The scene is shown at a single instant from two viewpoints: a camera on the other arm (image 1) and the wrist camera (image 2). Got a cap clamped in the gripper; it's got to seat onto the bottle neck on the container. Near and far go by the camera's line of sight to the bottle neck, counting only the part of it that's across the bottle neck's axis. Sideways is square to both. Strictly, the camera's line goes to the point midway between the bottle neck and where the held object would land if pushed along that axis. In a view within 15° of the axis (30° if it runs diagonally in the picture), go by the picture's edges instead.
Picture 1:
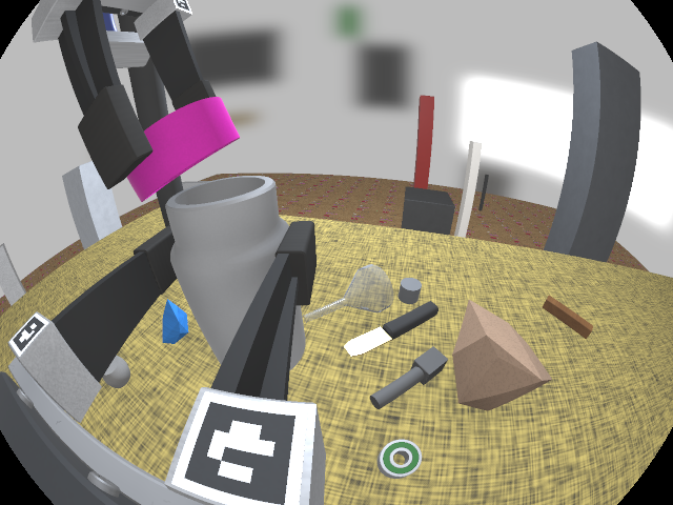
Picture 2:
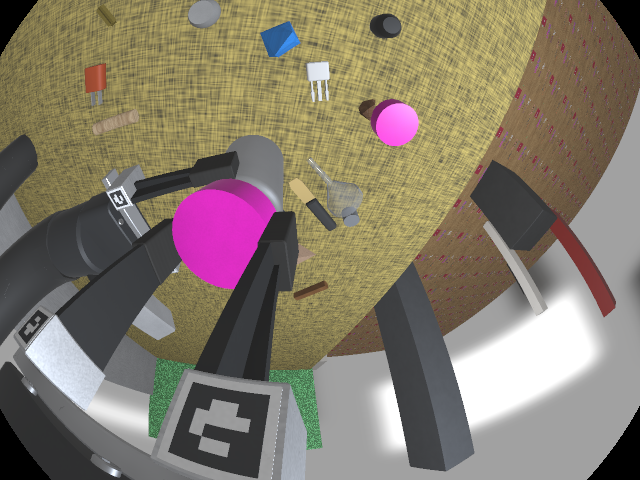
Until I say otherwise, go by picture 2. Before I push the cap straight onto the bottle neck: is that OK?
Not yet. Tilt the cap's rear end 14 degrees right and 15 degrees away from the camera, pivoting on its leading end. Shift the cap 3.3 mm right and 15.9 mm away from the camera. Then push it straight on.
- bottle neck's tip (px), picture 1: (219, 188)
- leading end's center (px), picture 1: (189, 167)
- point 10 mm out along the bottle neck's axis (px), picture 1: (215, 164)
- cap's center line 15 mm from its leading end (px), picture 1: (174, 138)
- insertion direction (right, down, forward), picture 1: [0.01, 0.88, 0.48]
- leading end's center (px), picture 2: (233, 226)
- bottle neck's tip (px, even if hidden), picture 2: (237, 235)
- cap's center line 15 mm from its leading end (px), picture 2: (222, 239)
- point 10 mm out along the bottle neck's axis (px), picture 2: (235, 247)
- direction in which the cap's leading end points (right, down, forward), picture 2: [0.01, -0.43, 0.90]
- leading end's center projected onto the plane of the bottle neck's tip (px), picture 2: (235, 214)
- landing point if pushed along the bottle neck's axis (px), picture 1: (193, 189)

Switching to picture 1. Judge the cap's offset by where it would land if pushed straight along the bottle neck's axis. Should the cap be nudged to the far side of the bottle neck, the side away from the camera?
No

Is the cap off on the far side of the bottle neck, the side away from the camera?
Yes
